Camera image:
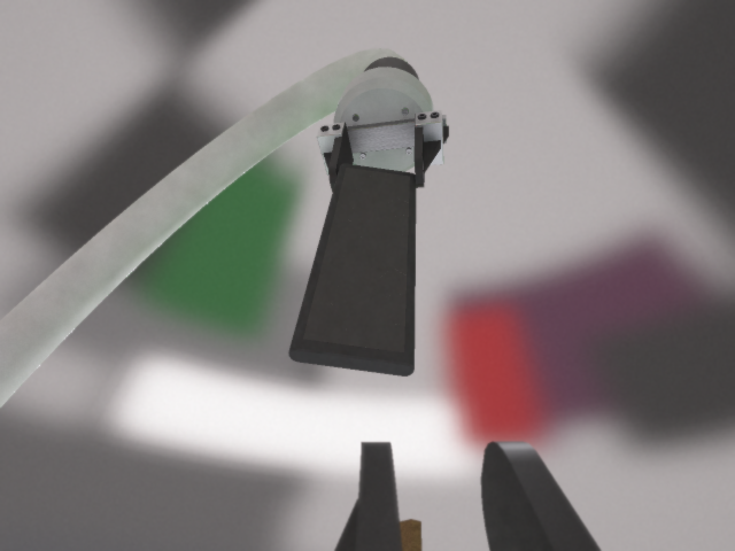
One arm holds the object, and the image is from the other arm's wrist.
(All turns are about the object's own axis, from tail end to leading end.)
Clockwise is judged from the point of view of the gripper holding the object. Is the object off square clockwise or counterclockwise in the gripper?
counterclockwise
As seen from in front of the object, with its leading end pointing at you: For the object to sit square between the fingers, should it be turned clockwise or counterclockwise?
counterclockwise
